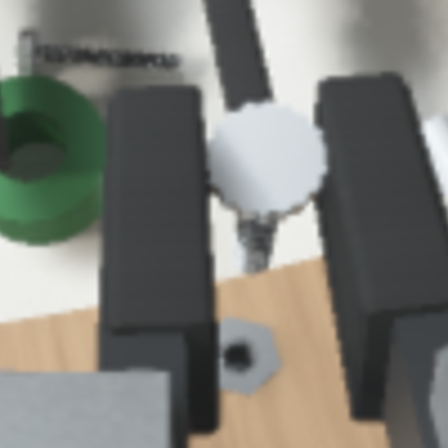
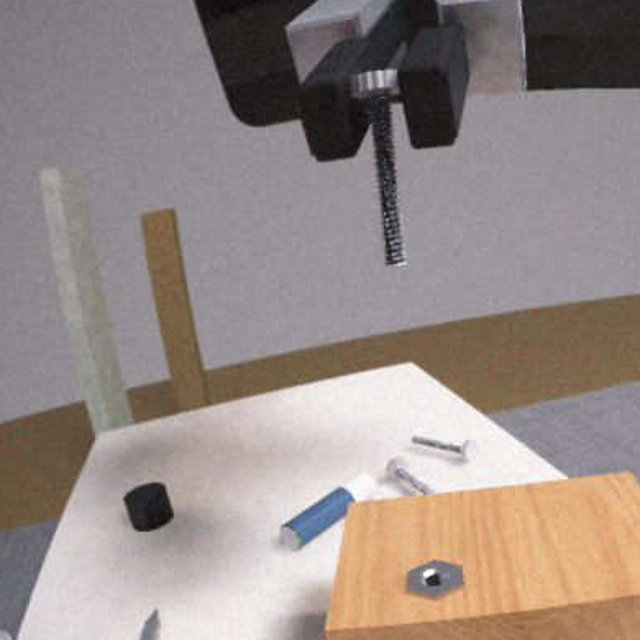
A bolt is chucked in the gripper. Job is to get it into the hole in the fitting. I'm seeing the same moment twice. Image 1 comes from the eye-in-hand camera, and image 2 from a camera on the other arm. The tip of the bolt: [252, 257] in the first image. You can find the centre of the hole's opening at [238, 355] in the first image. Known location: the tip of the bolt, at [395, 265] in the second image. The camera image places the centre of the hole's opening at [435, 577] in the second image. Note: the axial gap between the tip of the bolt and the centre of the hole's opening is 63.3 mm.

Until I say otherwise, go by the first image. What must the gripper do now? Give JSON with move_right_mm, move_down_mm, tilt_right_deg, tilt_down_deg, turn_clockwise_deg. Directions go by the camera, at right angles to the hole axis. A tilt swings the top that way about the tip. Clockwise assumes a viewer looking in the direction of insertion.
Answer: {"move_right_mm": 0.0, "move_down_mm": 0.1, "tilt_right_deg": 0, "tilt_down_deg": 0, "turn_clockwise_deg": 0}
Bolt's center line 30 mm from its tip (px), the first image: [264, 168]
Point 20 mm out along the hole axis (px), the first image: [241, 332]
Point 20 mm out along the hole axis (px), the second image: [423, 492]
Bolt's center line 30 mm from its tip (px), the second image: [378, 91]
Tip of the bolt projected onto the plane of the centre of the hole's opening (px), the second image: [435, 577]
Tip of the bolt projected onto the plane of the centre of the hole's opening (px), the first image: [238, 355]
